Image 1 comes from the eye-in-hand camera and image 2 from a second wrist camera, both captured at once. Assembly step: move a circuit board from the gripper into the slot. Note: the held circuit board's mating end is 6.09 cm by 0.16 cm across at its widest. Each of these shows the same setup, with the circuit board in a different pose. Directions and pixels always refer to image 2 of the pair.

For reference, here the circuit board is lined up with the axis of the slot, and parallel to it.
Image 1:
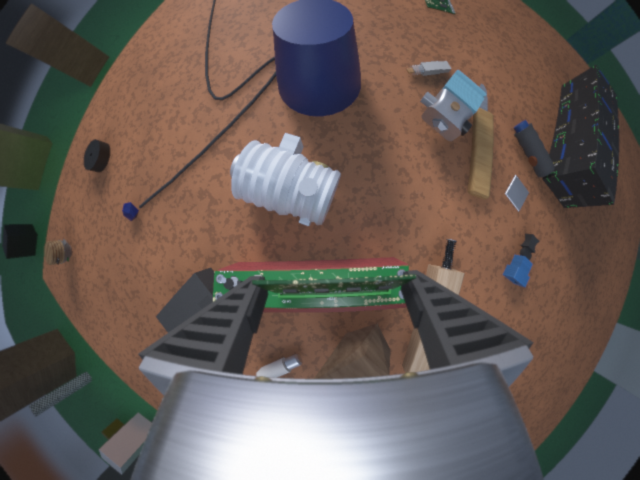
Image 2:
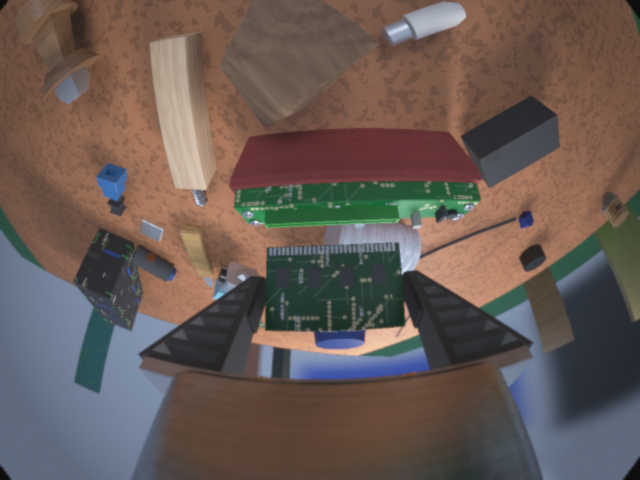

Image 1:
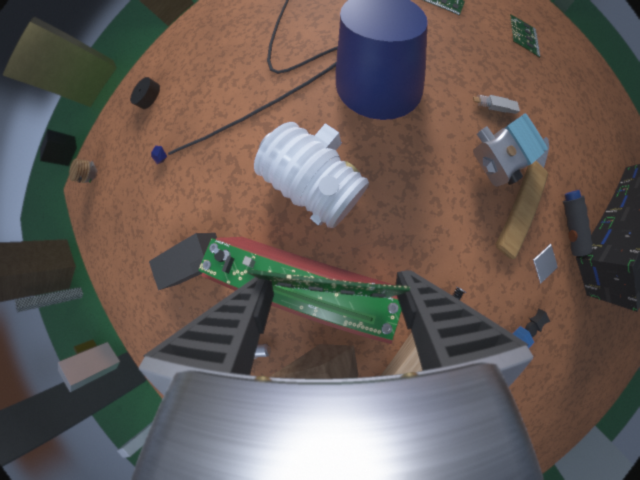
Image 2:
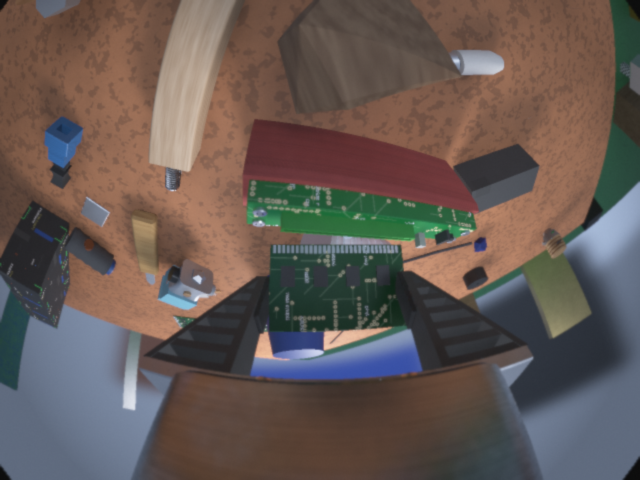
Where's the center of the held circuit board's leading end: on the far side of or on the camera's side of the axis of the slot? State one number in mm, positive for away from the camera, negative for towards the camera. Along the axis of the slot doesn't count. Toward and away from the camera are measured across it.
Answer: 5.1
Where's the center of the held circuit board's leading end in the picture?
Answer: (338, 245)
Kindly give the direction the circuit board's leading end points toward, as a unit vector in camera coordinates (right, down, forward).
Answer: [-0.02, -0.95, 0.31]
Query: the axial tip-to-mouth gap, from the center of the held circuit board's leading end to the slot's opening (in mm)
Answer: 2.4 mm

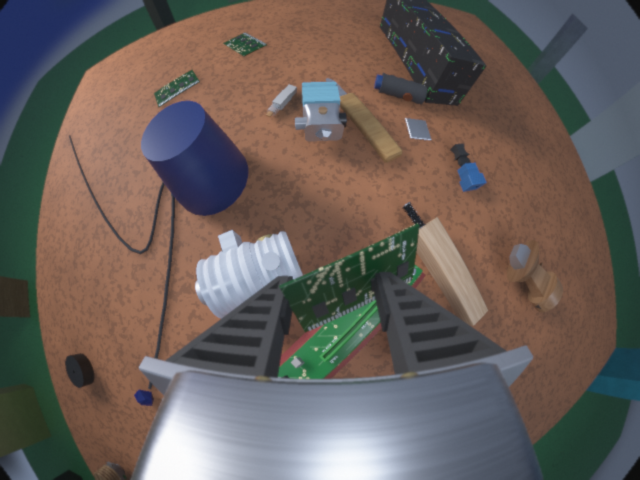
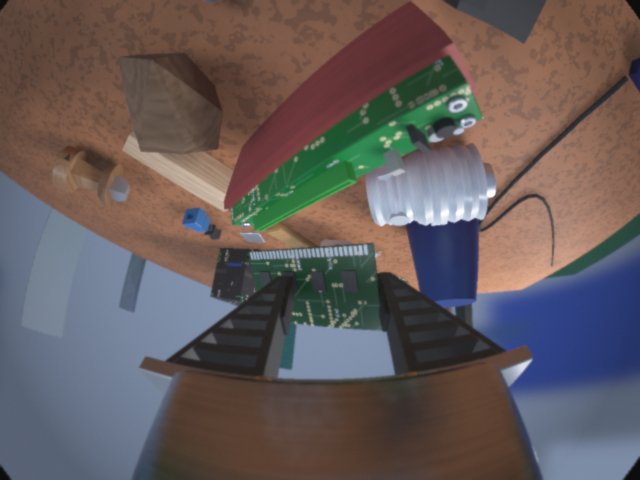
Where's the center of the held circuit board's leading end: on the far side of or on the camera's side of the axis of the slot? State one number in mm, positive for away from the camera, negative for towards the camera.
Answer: 4.4
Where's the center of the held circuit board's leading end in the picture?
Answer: (301, 247)
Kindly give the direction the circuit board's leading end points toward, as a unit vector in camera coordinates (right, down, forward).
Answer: [-0.18, -0.97, -0.19]
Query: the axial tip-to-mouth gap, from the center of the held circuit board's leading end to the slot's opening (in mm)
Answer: 15.0 mm
